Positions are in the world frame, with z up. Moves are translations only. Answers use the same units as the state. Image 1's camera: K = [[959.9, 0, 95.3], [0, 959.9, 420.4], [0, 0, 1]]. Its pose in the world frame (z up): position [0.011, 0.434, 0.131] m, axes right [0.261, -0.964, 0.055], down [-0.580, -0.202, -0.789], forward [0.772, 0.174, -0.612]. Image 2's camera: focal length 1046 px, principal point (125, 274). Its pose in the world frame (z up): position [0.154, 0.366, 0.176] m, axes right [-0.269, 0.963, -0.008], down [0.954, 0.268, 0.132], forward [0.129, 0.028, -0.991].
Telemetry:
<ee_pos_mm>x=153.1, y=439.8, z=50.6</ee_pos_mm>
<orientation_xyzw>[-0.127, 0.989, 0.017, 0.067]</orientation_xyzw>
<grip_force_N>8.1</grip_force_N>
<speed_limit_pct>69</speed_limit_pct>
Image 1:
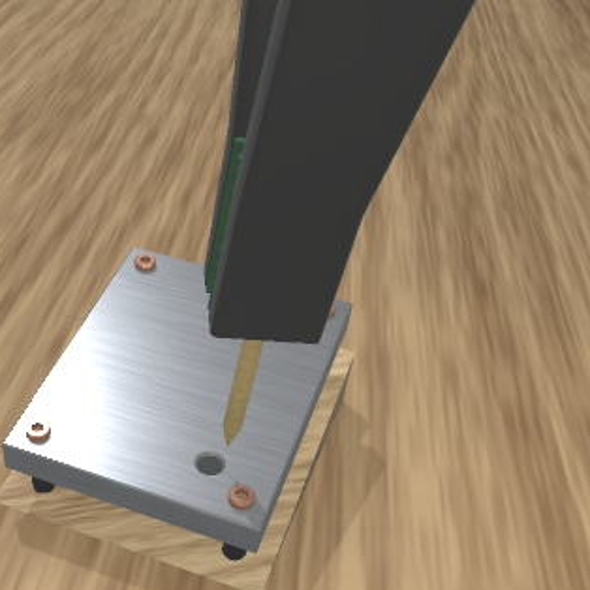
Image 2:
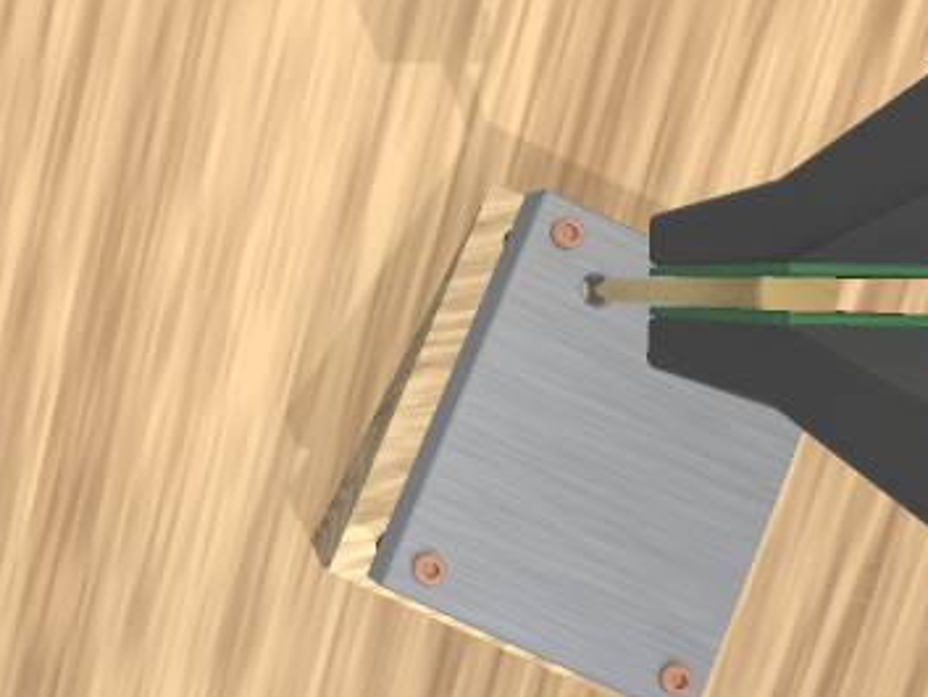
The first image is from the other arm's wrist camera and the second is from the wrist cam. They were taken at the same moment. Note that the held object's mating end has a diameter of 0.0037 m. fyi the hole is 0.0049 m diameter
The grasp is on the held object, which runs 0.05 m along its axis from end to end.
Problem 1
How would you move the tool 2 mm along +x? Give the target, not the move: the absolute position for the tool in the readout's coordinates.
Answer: x=155.1, y=439.8, z=50.6
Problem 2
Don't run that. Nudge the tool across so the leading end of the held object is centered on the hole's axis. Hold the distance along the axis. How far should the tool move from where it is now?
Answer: x=-1.0, y=2.9, z=-0.3
